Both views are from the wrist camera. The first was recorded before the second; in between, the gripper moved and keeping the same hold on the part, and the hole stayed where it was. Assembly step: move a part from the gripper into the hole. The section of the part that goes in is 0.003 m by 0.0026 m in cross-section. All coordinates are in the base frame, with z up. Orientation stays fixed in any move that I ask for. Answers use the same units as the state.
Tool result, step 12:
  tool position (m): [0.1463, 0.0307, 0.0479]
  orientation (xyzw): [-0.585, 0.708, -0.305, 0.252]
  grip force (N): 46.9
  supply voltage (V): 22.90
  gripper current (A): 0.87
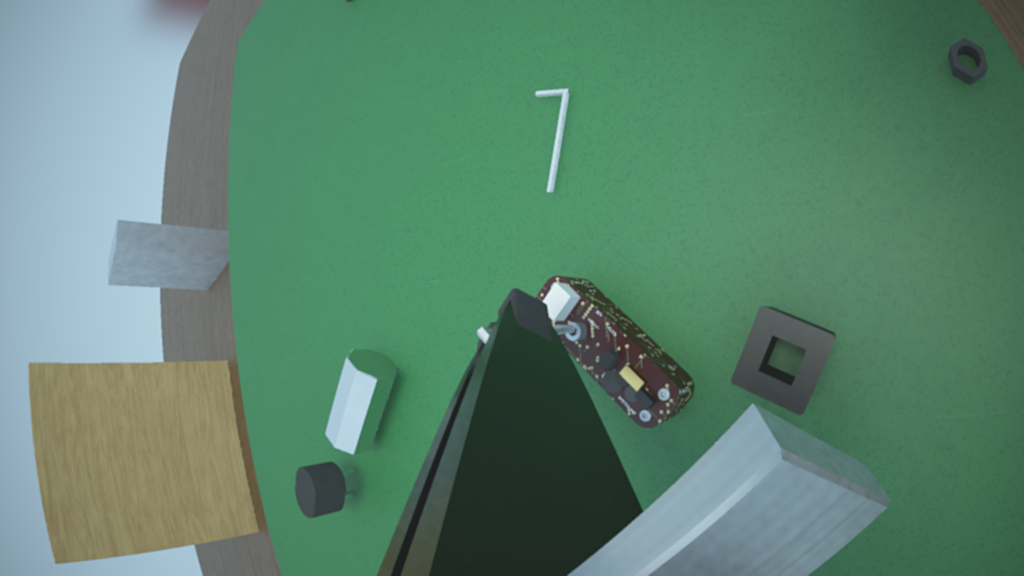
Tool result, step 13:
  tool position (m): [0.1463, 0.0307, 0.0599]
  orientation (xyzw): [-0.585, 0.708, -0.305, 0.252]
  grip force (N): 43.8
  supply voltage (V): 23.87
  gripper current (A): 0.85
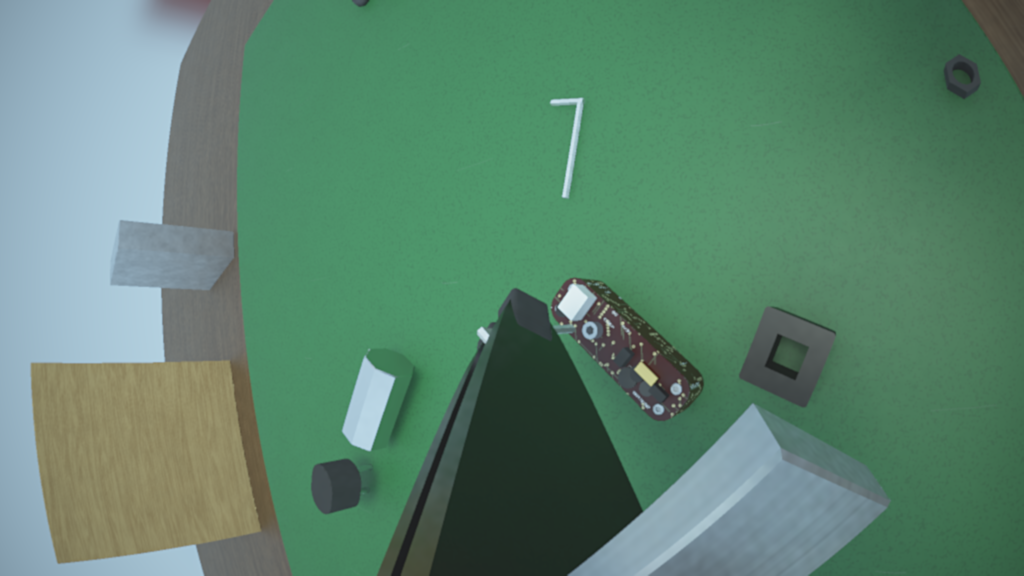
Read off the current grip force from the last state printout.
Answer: 43.8 N
